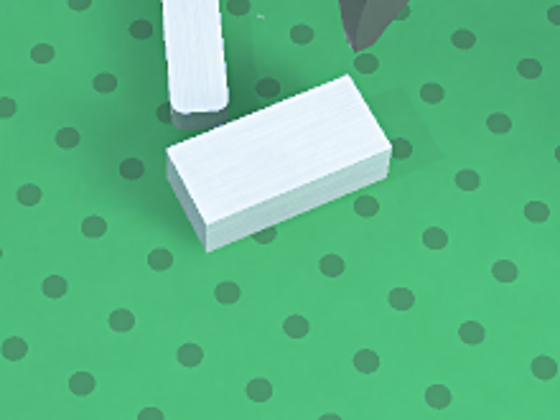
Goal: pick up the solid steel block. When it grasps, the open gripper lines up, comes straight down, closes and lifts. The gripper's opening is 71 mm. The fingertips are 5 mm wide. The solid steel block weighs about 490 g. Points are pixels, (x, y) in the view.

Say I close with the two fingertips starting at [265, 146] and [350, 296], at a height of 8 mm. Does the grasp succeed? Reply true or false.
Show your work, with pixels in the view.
Way in: a finger hits the solid steel block at [272, 125].
Answer: false
